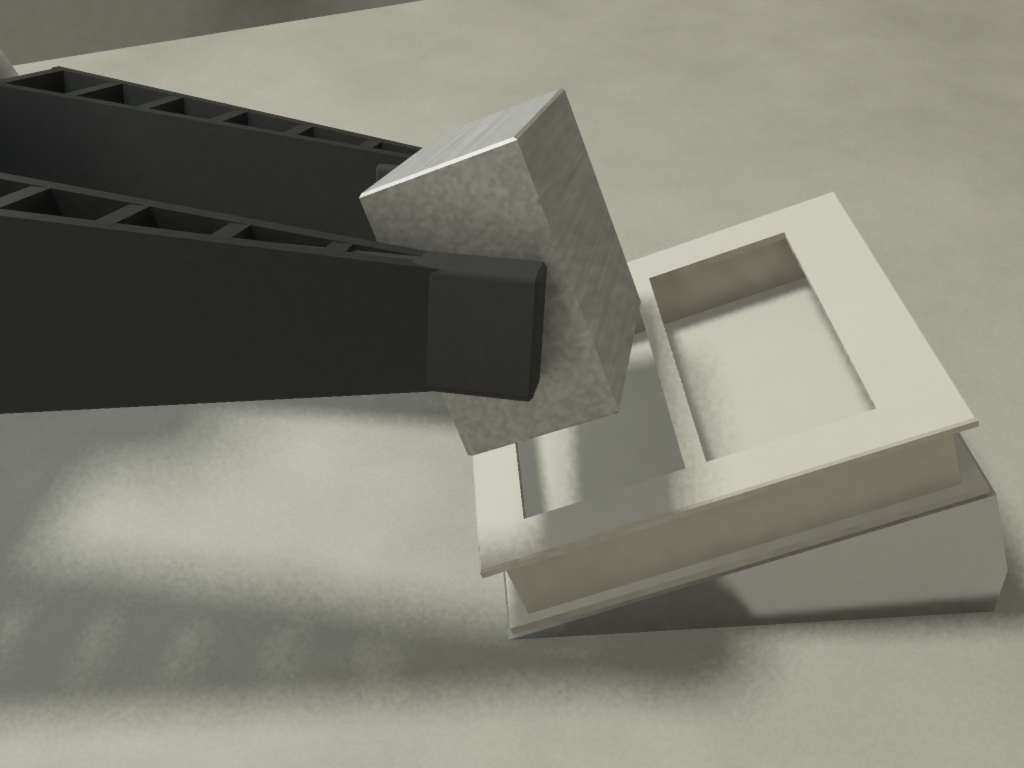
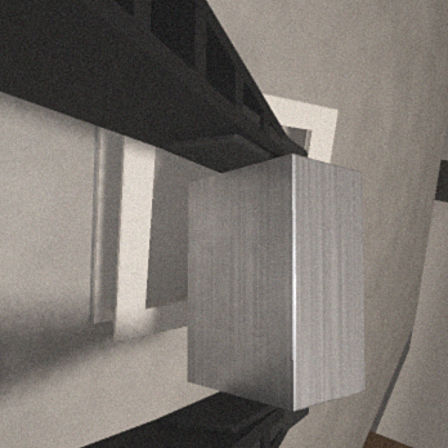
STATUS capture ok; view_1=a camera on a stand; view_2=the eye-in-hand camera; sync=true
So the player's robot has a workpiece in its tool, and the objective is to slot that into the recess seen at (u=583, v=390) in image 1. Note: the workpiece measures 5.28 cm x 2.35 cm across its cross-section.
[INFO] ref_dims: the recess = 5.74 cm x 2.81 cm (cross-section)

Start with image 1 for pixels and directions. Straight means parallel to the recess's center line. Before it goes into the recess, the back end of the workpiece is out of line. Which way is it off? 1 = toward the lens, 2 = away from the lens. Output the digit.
2
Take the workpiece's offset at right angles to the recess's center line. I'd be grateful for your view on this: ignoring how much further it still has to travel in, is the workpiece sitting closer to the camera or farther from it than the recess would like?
closer
